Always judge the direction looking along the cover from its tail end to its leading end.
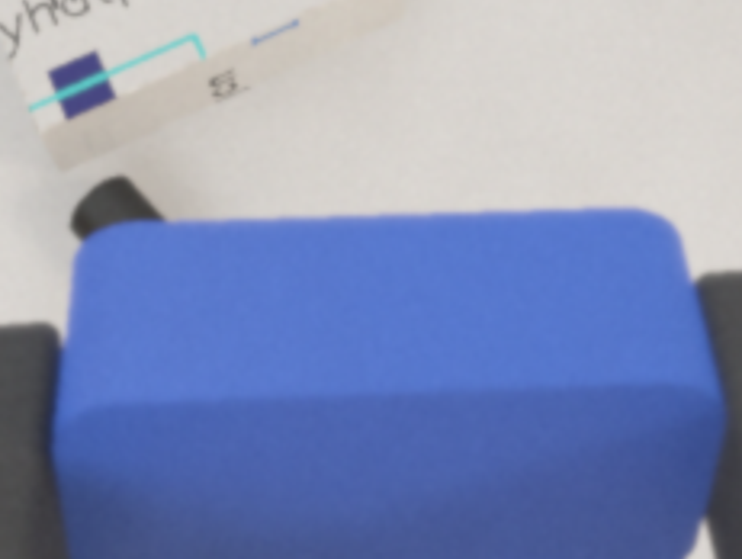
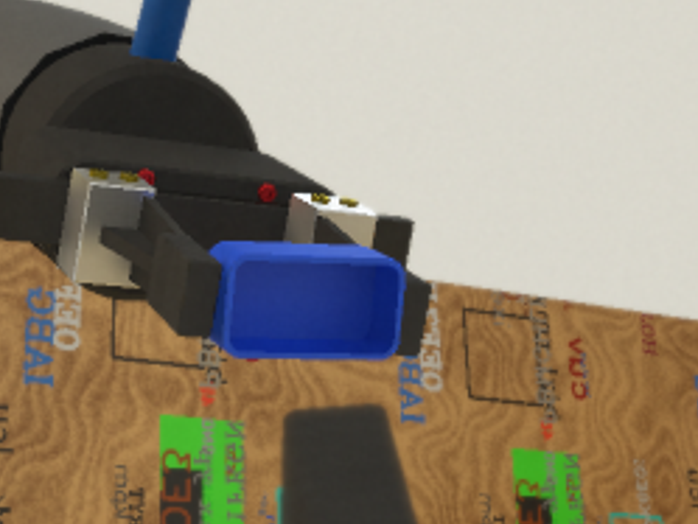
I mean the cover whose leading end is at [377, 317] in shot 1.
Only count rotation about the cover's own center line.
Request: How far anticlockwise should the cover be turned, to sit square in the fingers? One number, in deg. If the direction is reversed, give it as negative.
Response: 4
